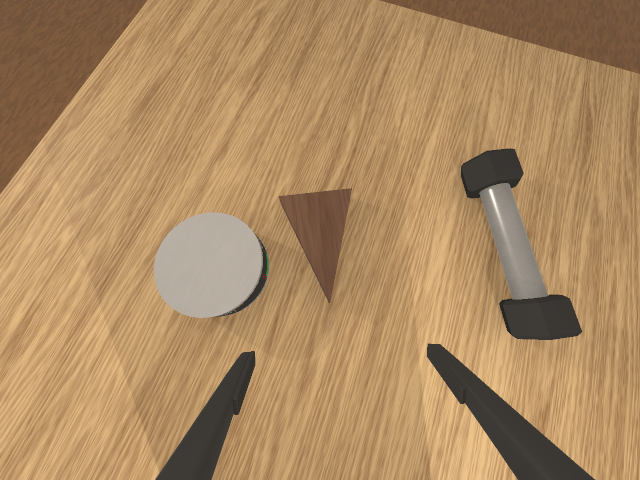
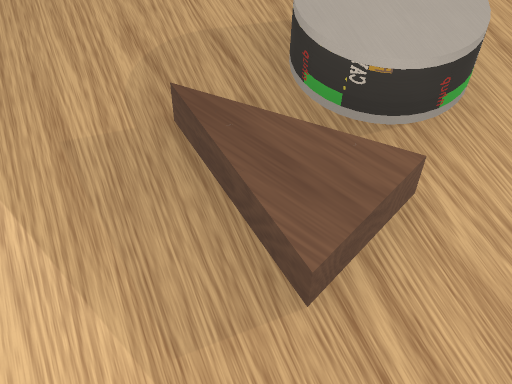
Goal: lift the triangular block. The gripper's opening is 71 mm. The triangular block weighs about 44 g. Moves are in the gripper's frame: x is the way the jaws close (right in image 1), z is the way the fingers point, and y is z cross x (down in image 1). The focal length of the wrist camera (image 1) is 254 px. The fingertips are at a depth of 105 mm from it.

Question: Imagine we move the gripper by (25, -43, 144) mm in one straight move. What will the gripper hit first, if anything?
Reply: The triangular block
